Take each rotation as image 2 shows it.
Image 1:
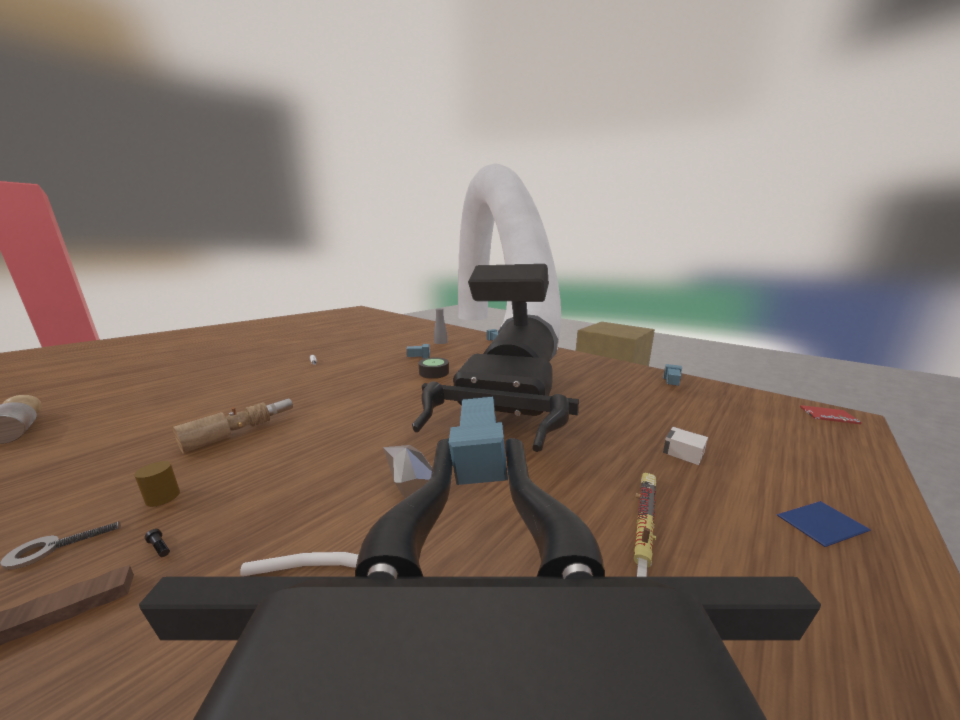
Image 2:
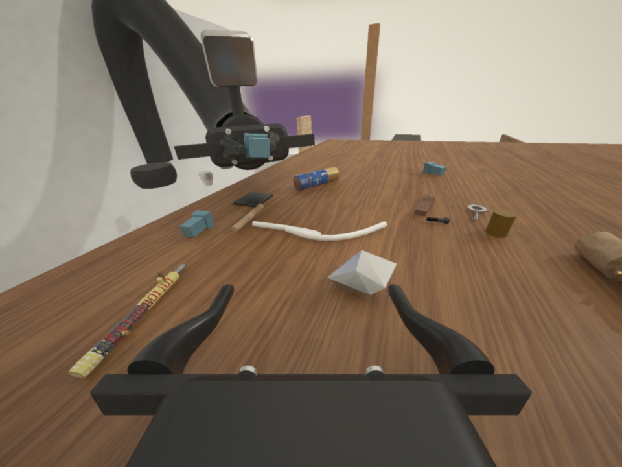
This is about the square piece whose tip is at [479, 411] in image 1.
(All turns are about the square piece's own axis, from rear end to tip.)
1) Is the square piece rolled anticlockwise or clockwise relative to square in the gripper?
clockwise
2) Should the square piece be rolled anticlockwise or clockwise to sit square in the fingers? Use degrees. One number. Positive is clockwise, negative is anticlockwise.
-7
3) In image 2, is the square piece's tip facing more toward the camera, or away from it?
toward
